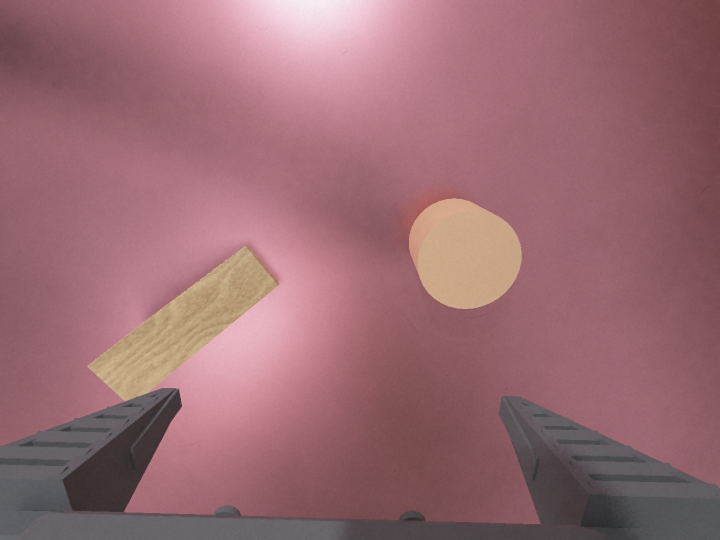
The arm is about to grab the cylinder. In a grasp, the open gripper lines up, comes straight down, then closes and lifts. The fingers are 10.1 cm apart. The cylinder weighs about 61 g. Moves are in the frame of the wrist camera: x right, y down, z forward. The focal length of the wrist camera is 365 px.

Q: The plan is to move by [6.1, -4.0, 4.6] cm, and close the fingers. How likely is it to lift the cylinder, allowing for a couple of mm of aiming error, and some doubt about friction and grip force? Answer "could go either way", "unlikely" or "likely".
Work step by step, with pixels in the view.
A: Open fingertips: [369, 270] and [599, 274]
Their height above the table: 4.6 cm
Way in: clear.
Between the pads: nothing. They close 0.7 cm short of it.
Answer: unlikely

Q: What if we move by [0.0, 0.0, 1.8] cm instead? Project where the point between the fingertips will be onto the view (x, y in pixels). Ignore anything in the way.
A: [342, 383]

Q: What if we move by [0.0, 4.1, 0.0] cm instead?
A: [339, 530]
